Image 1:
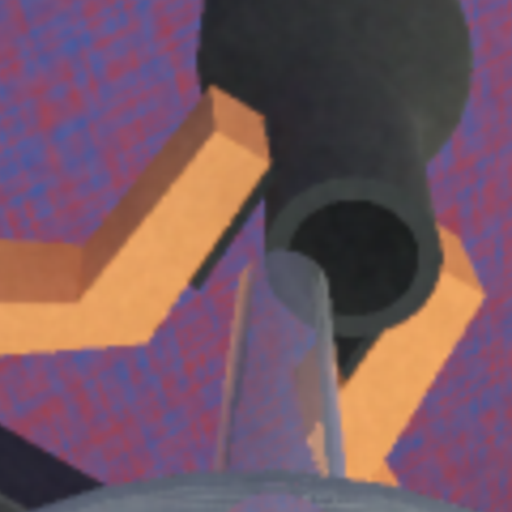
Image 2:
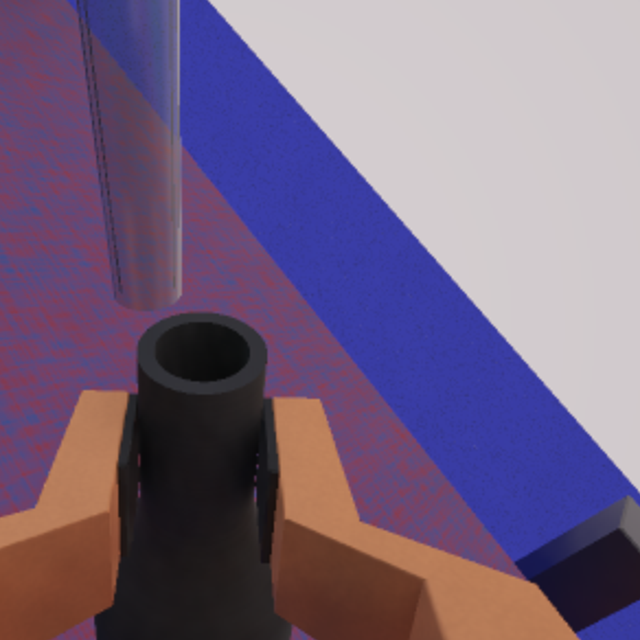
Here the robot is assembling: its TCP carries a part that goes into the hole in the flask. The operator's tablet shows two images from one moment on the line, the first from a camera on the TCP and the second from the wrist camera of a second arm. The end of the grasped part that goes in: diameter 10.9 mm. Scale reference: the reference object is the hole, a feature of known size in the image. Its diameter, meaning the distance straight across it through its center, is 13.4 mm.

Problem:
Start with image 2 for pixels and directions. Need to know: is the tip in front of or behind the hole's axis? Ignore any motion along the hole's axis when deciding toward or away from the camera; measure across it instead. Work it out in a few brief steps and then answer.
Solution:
Image 2: tip at x=147, y=292, hole at x=202, y=350
Image 1: tip at x=283, y=291, hole at x=353, y=258
Let g be the gap along the axis, d the offset away from image 2's camera, and s the offset to the right in image 2
s ≈ -7.3 mm
In image 2 it looks 7.2 mm out along the axis: 0.78 g + 0.63 d + 0.03 s = 7.2
In image 1 it looks 2.6 mm out along the axis: 0.48 g - 0.7 d + 0.53 s = 2.6
Solving: g = 10.9 mm, d = -1.8 mm
Final answer: In front
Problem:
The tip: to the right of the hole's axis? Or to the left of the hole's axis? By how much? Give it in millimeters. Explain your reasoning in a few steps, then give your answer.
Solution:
Tip at x=147, y=292, hole at x=202, y=350
Gap along the axis ≈ 10.9 mm
Pushed straight in, it lands at x=148, y=358
Its miss has a component of 53.1 px to the left
Scale that way ≈ 7.24 px/mm
Offset = 53.1 / 7.24 = 7.3 mm
Final answer: 7.3 mm left
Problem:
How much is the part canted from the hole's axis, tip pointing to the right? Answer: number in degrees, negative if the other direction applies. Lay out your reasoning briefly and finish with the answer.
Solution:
Tip at x=147, y=292
30 mm back along its center line: x=131, y=55
If it were straight, that would be at x=143, y=59
The difference has a component of 12.1 px to the left
At about 9.39 px/mm, that's 12.1 / 9.39 = 1.3 mm
Its rear end leans asin(1.3 / 30) = 2° that way, so its tip points to the right
Final answer: +2
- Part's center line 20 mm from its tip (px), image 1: x=280, y=400
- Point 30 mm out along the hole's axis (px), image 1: x=370, y=430
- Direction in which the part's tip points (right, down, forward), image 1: [0.08, -0.26, 0.96]
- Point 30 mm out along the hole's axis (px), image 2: x=208, y=148
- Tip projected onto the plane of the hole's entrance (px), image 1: x=282, y=237
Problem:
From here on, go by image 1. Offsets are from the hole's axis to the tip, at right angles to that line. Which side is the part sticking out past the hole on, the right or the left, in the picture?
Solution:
left
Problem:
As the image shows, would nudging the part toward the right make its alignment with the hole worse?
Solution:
No
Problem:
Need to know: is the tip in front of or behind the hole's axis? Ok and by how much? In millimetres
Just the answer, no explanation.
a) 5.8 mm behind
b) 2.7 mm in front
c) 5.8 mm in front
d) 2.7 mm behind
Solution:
b
